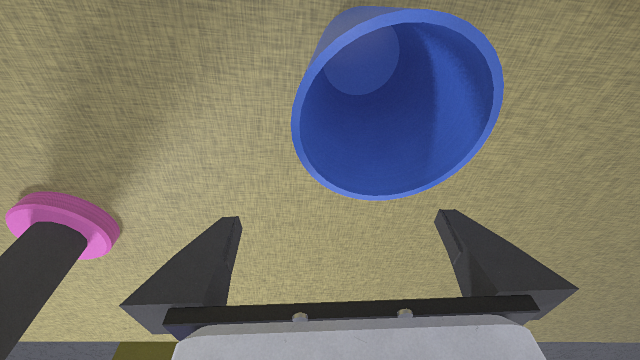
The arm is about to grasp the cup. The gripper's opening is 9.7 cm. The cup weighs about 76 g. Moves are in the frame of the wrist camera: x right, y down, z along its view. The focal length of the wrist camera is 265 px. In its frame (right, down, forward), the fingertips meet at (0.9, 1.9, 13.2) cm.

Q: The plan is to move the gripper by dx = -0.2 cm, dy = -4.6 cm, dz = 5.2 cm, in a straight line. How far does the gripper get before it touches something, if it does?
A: About 5.5 cm

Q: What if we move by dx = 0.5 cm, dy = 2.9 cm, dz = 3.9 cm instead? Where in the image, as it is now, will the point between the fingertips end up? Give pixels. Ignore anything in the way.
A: (341, 255)

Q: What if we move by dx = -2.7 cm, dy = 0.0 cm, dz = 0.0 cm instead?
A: (283, 218)

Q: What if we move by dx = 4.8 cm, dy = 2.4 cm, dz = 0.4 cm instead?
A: (430, 264)

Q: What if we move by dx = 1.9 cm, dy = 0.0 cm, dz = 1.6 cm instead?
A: (371, 215)
